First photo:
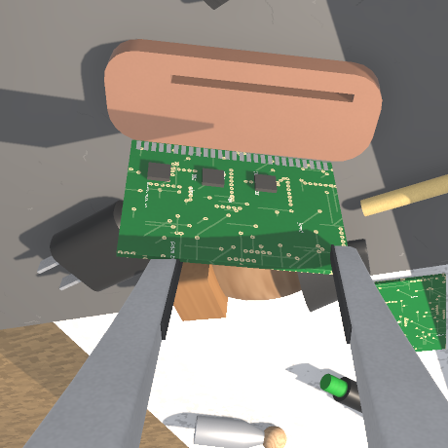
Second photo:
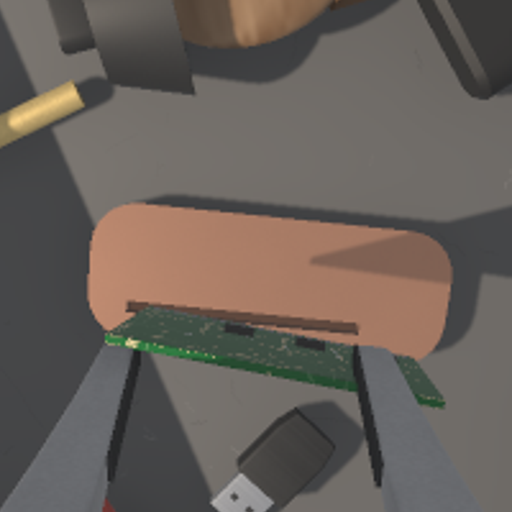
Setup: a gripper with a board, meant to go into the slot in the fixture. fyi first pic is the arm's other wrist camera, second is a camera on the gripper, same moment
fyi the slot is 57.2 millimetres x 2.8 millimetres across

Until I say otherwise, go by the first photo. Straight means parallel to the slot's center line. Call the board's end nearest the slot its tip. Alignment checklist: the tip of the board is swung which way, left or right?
left

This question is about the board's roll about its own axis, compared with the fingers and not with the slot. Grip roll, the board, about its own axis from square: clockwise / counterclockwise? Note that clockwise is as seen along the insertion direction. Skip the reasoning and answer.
Clockwise

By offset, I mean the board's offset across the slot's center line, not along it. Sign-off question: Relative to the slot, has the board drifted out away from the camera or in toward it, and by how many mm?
Out away from the camera, 1.7 mm

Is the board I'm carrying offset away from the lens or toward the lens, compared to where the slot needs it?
It's offset away from the lens.

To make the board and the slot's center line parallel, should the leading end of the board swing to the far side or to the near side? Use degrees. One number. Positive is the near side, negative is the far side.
-1

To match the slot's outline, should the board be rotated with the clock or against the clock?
against

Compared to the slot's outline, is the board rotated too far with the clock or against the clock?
with

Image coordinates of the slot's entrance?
[262, 88]

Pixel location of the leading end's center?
[233, 153]

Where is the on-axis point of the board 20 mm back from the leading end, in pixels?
[235, 202]

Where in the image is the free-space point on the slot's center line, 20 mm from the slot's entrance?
[260, 126]

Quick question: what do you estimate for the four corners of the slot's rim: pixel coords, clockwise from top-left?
[170, 74], [354, 94], [352, 102], [170, 83]

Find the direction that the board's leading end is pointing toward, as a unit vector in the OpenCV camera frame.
[-0.04, -0.78, 0.63]

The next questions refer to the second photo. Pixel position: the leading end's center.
[279, 334]

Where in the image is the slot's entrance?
[243, 317]

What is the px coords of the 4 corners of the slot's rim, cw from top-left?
[126, 300], [360, 323], [358, 335], [125, 312]

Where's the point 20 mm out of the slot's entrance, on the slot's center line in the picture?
[245, 331]

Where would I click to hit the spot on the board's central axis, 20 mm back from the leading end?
[277, 350]

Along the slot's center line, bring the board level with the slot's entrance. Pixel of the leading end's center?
[271, 313]

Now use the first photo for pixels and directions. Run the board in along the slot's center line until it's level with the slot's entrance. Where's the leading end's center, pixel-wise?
[240, 91]

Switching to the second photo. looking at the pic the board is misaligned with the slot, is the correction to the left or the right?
to the left

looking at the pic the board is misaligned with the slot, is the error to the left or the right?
to the right
